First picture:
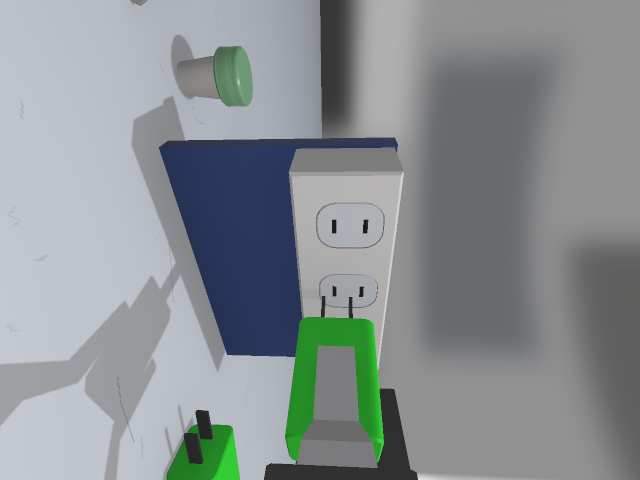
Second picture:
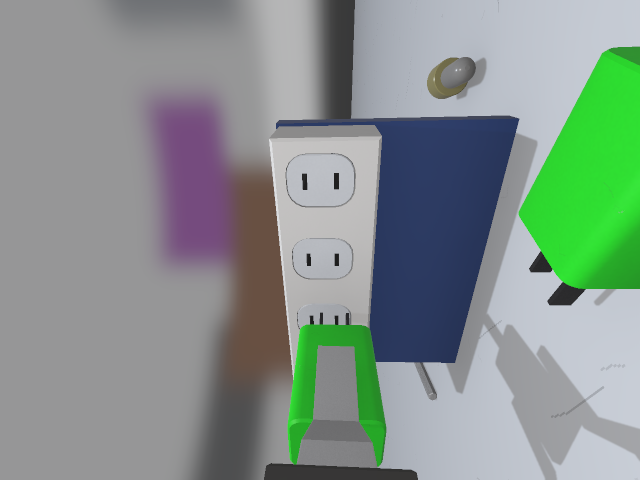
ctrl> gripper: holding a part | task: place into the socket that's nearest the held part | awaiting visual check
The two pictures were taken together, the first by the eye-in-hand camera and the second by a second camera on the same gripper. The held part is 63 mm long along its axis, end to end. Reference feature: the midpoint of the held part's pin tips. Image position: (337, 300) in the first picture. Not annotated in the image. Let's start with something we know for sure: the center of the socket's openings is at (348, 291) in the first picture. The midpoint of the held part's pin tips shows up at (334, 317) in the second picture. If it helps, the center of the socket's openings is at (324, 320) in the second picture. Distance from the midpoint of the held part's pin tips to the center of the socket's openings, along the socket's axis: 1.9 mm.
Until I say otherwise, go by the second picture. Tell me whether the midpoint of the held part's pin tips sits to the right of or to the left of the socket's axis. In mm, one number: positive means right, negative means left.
5
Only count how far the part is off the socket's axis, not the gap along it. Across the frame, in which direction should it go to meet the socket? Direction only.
left
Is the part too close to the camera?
Yes.
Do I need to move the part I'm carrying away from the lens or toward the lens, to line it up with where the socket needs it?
I need to move it away from the lens.
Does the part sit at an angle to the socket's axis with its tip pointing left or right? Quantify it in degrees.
left, 0.4 degrees
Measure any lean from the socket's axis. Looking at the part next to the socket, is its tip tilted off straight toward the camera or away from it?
Its tip is tilted off away from the camera.
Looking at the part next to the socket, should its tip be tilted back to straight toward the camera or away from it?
Its tip should be tilted back toward the camera.
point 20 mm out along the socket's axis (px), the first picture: (348, 325)
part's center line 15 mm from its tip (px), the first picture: (336, 326)
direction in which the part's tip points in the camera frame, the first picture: [0.06, -0.63, 0.78]
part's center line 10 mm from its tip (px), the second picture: (334, 331)
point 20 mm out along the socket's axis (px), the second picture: (323, 351)
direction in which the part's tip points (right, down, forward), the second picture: [0.03, -0.43, 0.90]
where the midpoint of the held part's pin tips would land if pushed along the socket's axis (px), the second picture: (334, 314)
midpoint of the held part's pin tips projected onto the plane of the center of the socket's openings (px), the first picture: (337, 297)
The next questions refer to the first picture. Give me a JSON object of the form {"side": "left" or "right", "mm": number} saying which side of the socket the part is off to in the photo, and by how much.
{"side": "left", "mm": 5}
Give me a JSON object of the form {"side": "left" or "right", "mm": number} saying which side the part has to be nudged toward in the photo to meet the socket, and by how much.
{"side": "right", "mm": 5}
